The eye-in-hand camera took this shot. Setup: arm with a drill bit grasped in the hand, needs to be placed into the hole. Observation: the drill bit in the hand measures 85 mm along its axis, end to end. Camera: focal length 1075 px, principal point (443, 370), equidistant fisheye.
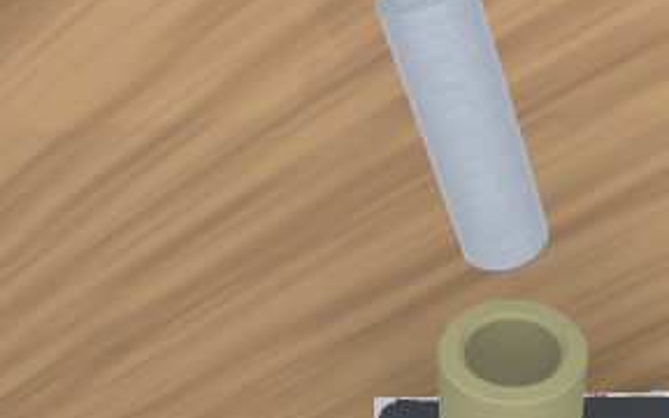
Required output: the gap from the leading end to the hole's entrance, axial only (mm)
17 mm
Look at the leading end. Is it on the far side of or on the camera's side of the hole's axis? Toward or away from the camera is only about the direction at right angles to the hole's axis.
far side
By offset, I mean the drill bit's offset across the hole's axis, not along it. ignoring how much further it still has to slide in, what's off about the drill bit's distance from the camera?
it's too far
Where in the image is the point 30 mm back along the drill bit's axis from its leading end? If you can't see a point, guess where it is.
(441, 43)
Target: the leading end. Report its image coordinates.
(508, 248)
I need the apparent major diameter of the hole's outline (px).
97 px
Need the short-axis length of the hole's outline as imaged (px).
68 px
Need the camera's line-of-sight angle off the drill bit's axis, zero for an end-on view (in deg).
54.1°
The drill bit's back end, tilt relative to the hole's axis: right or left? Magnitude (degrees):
left, 15.2°
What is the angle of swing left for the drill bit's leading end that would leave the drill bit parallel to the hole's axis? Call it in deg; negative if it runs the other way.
15.2
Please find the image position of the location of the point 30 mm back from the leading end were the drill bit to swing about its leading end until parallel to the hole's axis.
(512, 39)
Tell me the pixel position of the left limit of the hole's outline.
(464, 346)
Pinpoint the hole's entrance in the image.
(513, 347)
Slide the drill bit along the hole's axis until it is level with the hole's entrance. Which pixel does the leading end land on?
(505, 341)
